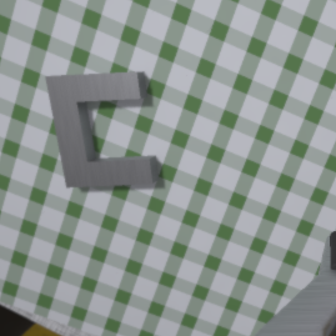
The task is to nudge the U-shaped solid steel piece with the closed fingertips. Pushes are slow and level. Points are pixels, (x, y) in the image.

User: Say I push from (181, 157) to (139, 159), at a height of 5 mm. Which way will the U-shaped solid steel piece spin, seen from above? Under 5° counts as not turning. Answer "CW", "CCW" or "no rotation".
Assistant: CW
